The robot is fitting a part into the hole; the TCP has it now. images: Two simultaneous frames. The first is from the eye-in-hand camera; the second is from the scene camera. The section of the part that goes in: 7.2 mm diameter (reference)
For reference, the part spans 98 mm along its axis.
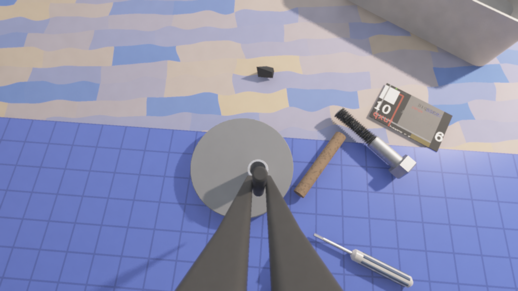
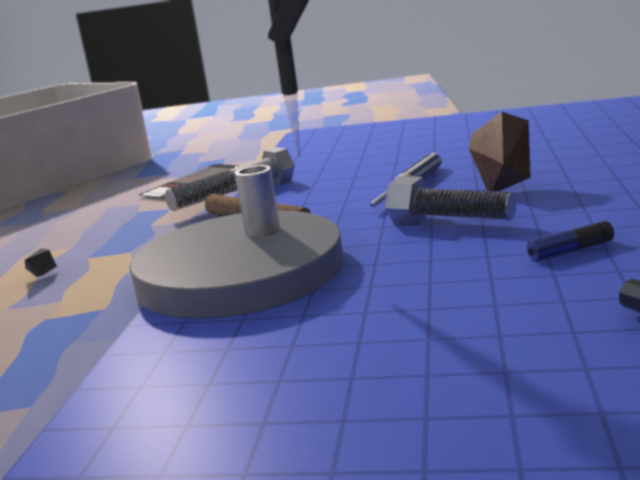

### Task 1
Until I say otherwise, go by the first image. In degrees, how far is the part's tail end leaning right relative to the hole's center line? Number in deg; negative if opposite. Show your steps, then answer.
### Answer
Bottom at (257, 196)
50 mm back along its center line: (258, 187)
If it were straight, that would be at (257, 187)
The difference has a component of 0.8 px right
At about 1.42 px/mm, that's 0.8 / 1.42 = 0.6 mm
Its tail end leans asin(0.6 / 50) = 1° that way, so its bottom points left
So: +1
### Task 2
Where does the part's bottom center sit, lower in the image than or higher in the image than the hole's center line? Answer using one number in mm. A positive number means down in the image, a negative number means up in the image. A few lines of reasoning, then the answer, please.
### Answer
Bottom at (257, 196), hole at (257, 169)
Gap along the axis ≈ 4.8 mm
Pushed straight in, it lands at (257, 196)
Its miss has a component of 27.8 px down in the image
Scale that way ≈ 1.08 px/mm
Offset = 27.8 / 1.08 = 25.7 mm
So: +25.7
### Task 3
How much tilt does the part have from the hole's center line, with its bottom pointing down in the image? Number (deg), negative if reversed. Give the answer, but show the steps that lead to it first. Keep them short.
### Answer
Bottom at (257, 196)
50 mm back along its center line: (258, 187)
If it were straight, that would be at (257, 187)
The difference has a component of 0.1 px up in the image
At about 1.42 px/mm, that's 0.1 / 1.42 = 0.1 mm
Its tail end leans asin(0.1 / 50) = 0° that way
So: 0
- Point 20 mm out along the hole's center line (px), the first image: (257, 164)
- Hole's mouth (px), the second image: (252, 170)
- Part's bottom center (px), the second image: (299, 155)
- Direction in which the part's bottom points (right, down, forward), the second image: [0.13, 0.94, 0.32]
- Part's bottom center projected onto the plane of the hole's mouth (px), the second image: (300, 164)
